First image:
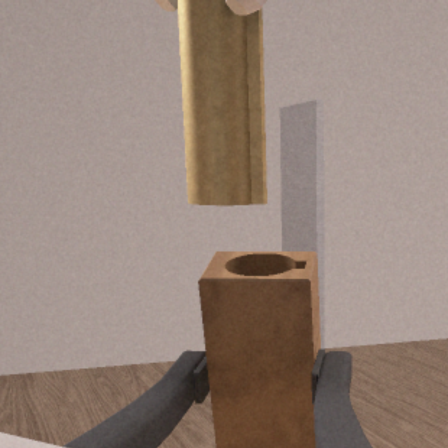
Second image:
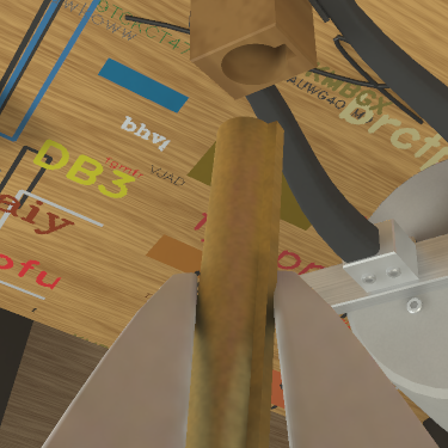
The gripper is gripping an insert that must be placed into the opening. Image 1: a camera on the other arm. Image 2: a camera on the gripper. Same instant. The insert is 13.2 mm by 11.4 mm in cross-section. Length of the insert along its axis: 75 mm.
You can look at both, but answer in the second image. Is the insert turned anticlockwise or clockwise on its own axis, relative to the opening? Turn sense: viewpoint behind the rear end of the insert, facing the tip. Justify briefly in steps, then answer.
Across its tip, its midline runs from (216, 146) to (276, 126)
Matched to the opening, that would run from (218, 147) to (275, 125)
So it's rolled about 4° clockwise
Answer: Clockwise
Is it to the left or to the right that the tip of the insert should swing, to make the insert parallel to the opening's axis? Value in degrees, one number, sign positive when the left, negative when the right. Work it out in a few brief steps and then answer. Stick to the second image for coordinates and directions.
Tip at (246, 136)
50 mm back along its center line: (224, 374)
If it were straight, that would be at (254, 395)
The difference has a component of 27.5 px to the left
At about 6.35 px/mm, that's 27.5 / 6.35 = 4.3 mm
Its rear end leans asin(4.3 / 50) = 5° that way, so its tip points to the right
Answer: 5
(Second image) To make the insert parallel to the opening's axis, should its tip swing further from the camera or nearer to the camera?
Nearer
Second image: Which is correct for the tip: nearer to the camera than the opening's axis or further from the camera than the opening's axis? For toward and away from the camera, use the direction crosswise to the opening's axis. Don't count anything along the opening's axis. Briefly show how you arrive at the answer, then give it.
The second image: tip at (246, 136), opening at (254, 65)
The first image: tip at (222, 203), opening at (260, 264)
Let g be the gap along the axis, d the offset away from the second image's camera, and s the offset to the right in the second image
s ≈ -2.1 mm
In the second image it looks 13.8 mm out along the axis: 0.78 g + 0.62 d = 13.8
In the first image it looks 10.7 mm out along the axis: 0.95 g - 0.24 d - 0.21 s = 10.7
Solving: g = 12.5 mm, d = 6.6 mm
Answer: Further
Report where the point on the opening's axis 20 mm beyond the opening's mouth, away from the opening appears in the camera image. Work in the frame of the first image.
(252, 154)
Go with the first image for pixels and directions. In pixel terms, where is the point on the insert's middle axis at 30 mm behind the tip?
(214, 14)
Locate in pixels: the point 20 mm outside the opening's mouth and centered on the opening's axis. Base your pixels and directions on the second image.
(257, 150)
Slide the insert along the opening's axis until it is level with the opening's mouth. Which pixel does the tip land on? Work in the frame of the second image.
(244, 85)
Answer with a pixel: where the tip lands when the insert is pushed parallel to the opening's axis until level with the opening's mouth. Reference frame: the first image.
(228, 272)
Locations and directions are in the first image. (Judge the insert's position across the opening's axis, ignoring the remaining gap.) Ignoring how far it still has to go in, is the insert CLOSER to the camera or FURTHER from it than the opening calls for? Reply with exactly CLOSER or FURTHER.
CLOSER
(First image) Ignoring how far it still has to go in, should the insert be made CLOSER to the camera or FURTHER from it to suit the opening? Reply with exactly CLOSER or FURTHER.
FURTHER
